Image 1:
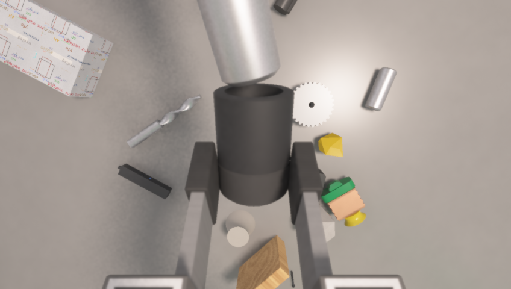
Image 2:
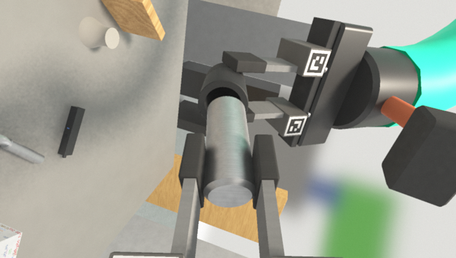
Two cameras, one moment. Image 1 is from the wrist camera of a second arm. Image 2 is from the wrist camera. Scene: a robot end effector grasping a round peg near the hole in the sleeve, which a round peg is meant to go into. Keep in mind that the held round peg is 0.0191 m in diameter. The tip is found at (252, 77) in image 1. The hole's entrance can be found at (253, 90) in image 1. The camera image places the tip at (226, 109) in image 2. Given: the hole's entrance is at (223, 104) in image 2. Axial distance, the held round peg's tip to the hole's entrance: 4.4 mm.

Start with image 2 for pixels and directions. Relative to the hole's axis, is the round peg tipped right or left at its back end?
Right
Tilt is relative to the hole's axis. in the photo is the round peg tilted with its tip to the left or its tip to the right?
left
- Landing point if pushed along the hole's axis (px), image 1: (252, 91)
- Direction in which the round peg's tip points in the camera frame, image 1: [0.24, 0.85, 0.47]
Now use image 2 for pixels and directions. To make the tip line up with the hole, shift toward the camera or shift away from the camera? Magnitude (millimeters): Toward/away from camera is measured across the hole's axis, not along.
Toward, 0.7 mm
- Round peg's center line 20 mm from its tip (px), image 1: (234, 7)
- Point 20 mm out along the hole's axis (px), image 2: (221, 122)
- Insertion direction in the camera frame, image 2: [0.02, -0.50, 0.87]
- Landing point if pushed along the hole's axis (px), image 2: (226, 106)
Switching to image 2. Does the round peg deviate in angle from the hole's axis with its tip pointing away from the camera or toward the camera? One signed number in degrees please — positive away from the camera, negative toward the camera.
-14
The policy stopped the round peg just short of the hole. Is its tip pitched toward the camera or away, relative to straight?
Its tip is pitched toward the camera.
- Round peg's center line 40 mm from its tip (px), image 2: (229, 175)
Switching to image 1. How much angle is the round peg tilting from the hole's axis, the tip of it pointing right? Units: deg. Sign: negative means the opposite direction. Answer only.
14
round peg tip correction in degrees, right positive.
-14
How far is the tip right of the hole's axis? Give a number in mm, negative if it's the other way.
-0.5
